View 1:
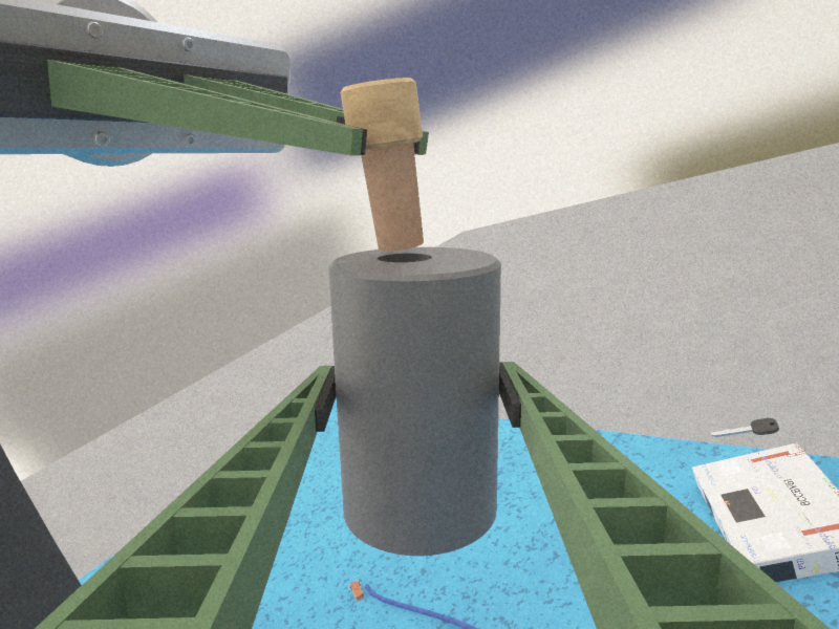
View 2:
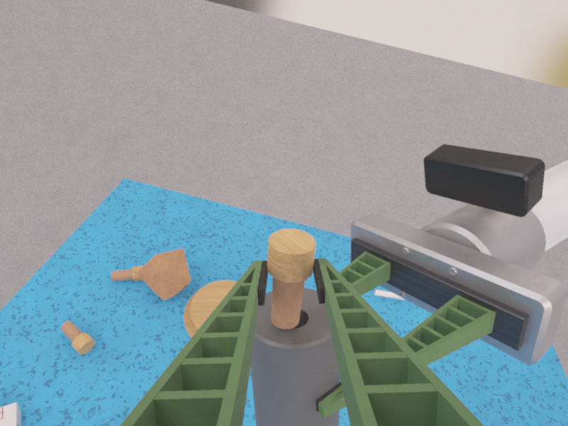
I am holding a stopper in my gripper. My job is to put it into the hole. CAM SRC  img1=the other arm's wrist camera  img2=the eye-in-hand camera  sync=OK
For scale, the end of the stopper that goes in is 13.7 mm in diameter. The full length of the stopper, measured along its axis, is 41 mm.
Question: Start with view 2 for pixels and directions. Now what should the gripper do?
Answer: Tilt the stopper's back end 6 deg left and 4 deg to the far side, pivoting on its tip. Shift the stopper 3.5 mm right and 3.9 mm to the far side. Then guide it straight in.
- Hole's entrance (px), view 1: (404, 257)
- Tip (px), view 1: (401, 245)
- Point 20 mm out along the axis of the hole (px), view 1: (402, 180)
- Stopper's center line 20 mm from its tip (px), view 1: (390, 170)
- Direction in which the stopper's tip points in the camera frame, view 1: [0.13, 0.94, 0.30]
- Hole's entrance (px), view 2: (292, 317)
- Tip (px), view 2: (285, 319)
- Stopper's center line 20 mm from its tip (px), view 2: (288, 282)
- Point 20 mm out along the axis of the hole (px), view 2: (291, 280)
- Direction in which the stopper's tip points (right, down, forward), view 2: [-0.07, 0.89, 0.44]
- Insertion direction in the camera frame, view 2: [0.04, 0.92, 0.39]
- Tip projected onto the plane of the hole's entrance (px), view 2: (285, 323)
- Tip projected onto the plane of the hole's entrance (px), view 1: (401, 254)

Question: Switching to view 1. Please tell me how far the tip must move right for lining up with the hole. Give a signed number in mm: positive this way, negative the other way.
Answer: 0.9

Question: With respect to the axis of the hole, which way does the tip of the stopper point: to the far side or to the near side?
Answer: Far side

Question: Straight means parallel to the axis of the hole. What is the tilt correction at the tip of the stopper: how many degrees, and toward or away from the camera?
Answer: 3° toward the camera
